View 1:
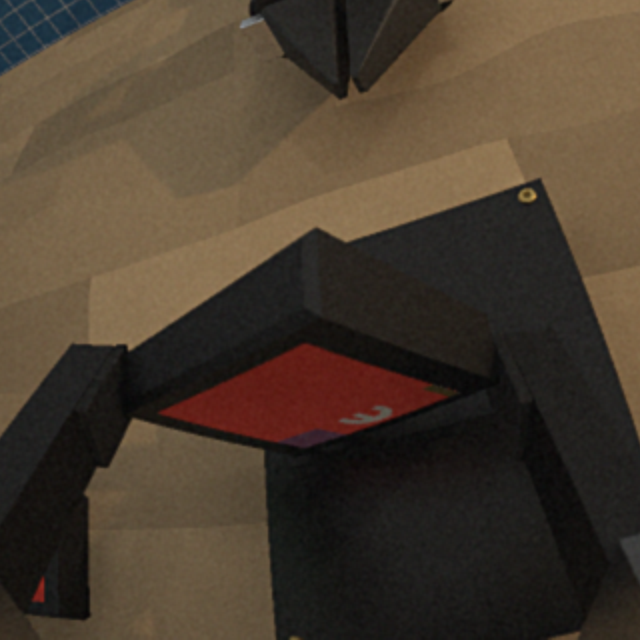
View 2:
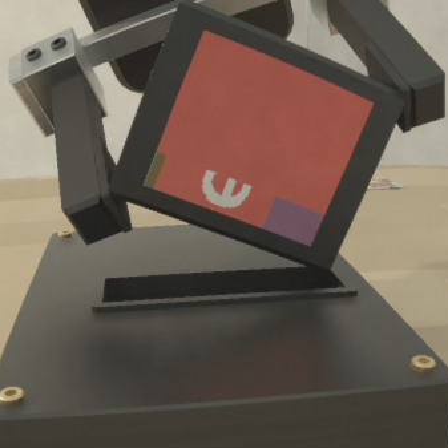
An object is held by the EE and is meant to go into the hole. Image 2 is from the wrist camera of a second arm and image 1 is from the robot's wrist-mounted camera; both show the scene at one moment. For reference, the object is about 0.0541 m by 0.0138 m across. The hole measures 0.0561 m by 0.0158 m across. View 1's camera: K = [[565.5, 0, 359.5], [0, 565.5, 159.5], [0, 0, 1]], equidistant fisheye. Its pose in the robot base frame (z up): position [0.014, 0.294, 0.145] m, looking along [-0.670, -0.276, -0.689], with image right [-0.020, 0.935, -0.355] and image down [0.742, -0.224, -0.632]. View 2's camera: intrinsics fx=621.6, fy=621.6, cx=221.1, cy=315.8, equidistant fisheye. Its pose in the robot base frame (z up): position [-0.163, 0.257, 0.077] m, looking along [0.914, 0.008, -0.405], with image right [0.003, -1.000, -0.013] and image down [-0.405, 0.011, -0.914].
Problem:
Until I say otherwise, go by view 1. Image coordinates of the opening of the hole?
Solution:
[400, 402]
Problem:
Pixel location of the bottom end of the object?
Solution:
[387, 396]
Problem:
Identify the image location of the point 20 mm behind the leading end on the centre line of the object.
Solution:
[314, 376]
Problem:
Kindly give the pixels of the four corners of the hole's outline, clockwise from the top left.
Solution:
[287, 396], [512, 338], [530, 401], [291, 457]
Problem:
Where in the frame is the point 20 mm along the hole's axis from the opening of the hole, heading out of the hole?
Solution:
[370, 374]
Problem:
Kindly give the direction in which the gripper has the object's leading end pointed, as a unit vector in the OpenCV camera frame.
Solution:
[0.69, 0.46, 0.57]
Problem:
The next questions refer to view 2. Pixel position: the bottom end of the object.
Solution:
[217, 228]
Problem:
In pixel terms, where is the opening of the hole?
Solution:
[222, 282]
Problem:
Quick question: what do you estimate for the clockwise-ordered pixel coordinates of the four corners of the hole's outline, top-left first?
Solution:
[104, 278], [326, 265], [346, 287], [102, 302]
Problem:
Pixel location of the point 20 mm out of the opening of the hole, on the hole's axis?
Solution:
[221, 199]
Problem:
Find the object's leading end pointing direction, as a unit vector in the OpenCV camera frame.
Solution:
[-0.37, 0.87, 0.33]
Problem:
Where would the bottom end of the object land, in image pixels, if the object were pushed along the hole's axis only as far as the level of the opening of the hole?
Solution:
[218, 278]
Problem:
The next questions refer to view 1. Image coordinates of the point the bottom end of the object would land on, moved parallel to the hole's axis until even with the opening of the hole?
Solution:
[404, 412]
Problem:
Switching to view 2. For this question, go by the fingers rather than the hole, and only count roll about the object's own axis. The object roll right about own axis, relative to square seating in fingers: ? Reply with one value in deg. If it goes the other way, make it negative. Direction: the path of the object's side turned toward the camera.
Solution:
+3.6
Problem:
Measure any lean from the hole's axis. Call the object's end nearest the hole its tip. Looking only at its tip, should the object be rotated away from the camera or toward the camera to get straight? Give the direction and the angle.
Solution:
Away from the camera, 3.1°
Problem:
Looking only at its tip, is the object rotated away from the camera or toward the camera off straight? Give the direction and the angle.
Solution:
Toward the camera, 3.1°
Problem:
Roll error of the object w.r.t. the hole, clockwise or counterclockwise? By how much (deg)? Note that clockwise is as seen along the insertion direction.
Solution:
Clockwise, 1.5 degrees
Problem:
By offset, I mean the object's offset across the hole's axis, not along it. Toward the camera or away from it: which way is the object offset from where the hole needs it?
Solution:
Away
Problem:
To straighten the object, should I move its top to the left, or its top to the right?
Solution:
Top to the left
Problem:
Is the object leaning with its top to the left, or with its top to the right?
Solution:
Top to the right
